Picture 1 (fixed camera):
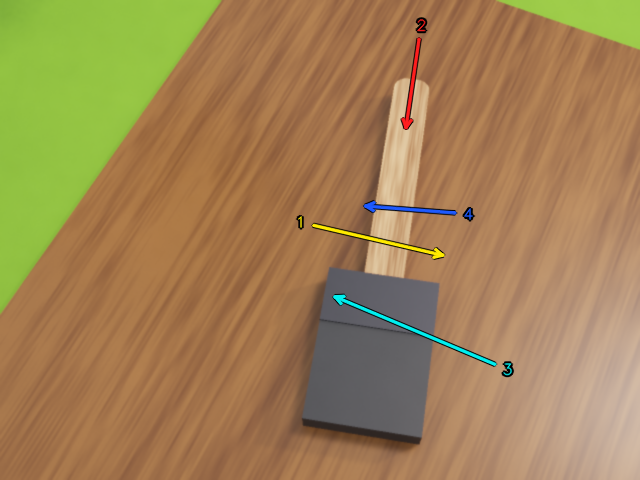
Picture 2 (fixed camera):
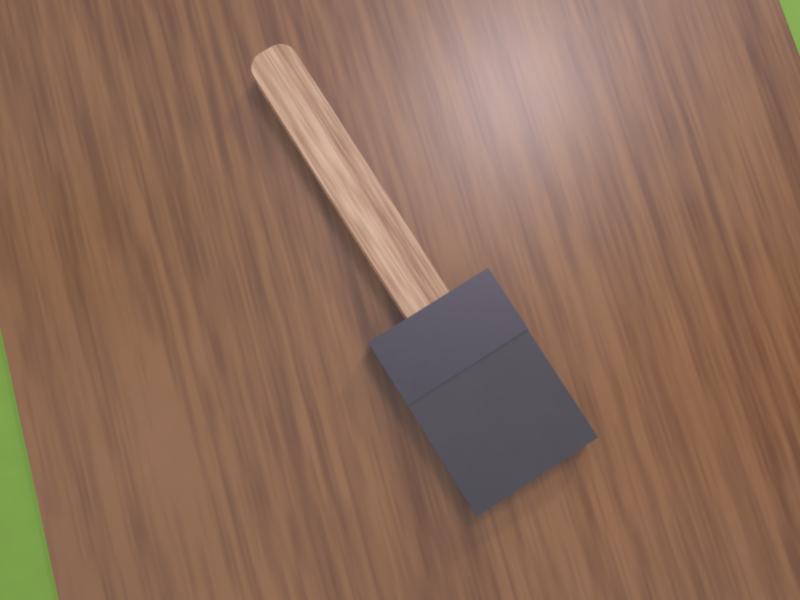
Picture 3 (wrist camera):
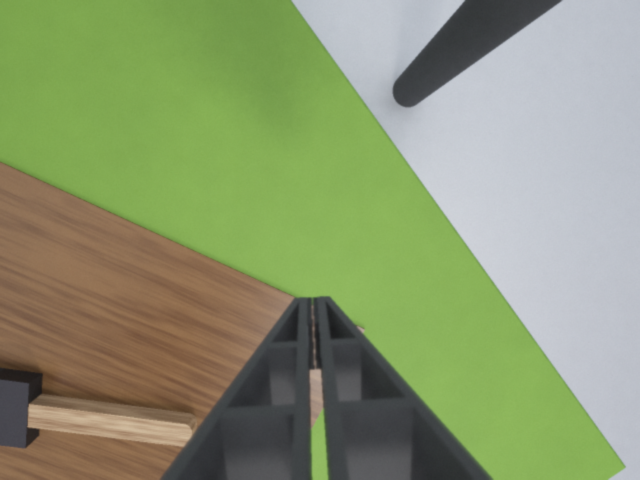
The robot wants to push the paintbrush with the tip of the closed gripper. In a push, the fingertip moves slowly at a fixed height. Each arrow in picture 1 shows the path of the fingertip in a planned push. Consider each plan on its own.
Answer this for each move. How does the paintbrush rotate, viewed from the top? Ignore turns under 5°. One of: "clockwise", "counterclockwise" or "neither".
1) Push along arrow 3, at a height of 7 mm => clockwise
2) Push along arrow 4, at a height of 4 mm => counterclockwise
